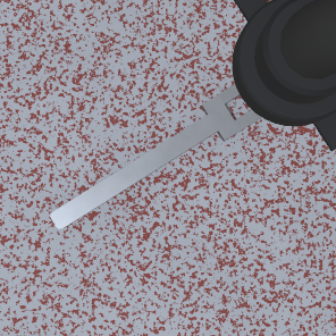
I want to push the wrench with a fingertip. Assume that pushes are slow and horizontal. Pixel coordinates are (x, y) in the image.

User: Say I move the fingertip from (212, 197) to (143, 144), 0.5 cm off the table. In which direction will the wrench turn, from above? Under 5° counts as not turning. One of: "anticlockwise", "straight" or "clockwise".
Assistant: straight
